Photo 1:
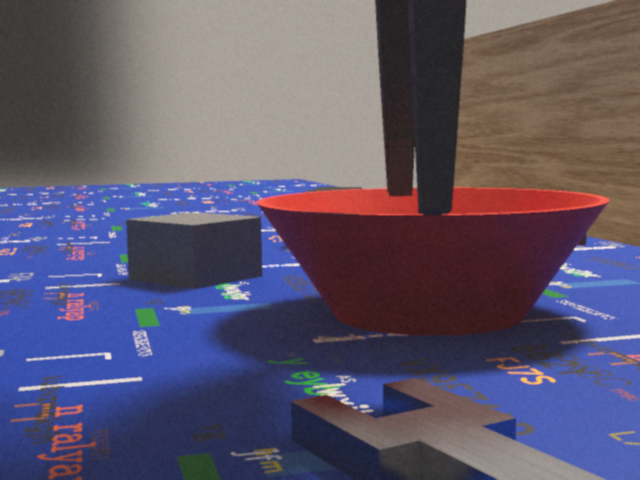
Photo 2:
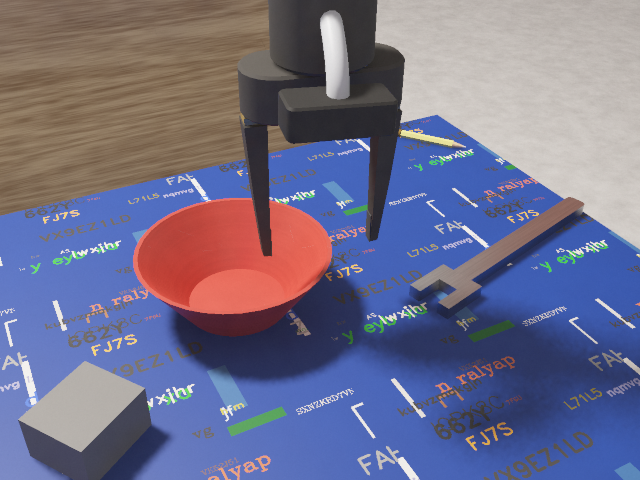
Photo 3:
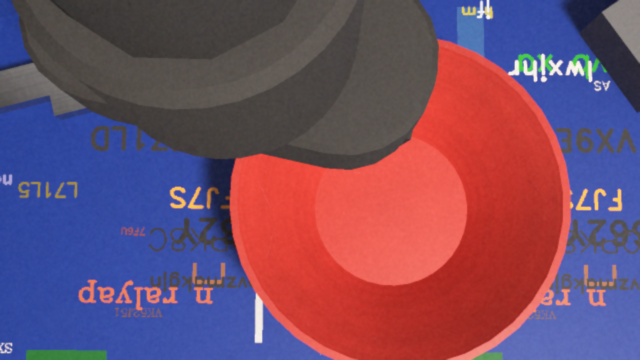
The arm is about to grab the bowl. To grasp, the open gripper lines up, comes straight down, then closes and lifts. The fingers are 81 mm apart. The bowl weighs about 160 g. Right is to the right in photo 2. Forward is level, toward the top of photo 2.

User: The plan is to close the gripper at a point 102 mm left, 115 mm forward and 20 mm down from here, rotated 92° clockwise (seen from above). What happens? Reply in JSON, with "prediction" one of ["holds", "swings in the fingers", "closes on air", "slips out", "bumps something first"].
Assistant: {"prediction": "bumps something first"}
